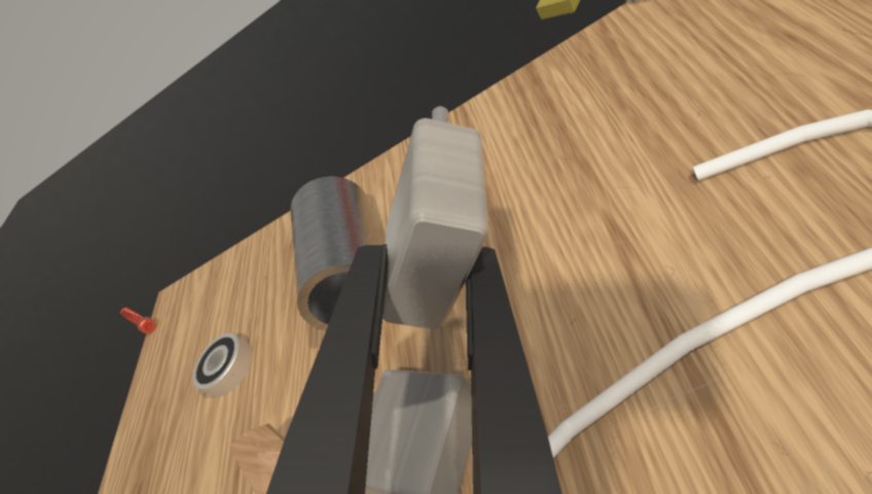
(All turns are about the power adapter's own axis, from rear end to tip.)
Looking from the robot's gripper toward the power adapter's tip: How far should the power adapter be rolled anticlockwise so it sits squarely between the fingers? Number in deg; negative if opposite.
15

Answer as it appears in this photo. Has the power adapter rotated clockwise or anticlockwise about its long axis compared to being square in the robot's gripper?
Clockwise
